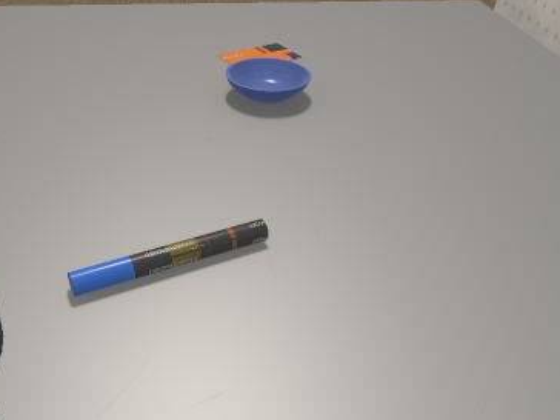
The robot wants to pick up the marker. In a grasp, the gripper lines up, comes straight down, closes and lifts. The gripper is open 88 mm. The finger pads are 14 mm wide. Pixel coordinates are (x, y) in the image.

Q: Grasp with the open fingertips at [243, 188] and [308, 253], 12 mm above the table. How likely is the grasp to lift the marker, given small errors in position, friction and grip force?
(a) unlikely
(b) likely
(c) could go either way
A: a
